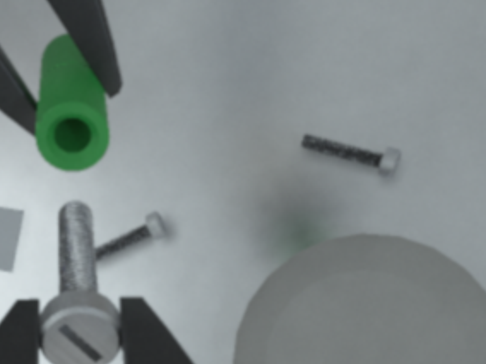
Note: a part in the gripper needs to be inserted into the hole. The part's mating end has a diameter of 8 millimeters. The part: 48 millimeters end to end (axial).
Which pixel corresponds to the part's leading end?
(75, 215)

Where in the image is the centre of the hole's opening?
(72, 138)

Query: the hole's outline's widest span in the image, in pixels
38 px

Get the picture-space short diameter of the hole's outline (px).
36 px

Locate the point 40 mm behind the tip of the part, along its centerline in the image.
(79, 318)

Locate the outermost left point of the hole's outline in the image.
(53, 138)

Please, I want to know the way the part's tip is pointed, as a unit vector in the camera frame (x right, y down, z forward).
[-0.03, -0.58, 0.82]

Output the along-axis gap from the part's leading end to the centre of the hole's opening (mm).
28.8 mm

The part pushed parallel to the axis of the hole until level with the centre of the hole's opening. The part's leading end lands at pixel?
(74, 162)

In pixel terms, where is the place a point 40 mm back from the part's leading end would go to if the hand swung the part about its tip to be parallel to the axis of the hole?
(76, 314)

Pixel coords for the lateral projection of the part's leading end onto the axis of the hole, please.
(73, 189)

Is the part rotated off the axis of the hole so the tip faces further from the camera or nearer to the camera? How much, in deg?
Nearer, 1°

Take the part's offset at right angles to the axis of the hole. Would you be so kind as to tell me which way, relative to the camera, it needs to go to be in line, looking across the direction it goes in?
Toward the camera

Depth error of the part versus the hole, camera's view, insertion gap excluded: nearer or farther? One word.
farther

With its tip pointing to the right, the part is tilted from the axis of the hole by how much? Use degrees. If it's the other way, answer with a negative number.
-1

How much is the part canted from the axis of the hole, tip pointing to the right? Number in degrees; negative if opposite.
-1
